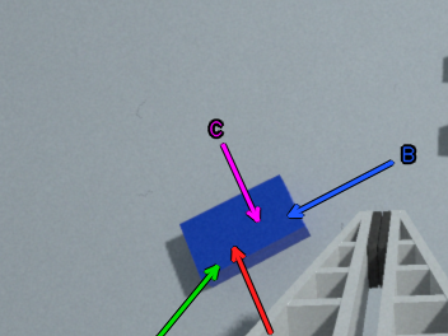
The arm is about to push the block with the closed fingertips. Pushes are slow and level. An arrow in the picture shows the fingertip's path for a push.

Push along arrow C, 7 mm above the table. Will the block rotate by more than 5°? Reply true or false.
true

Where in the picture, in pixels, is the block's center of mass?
(246, 230)
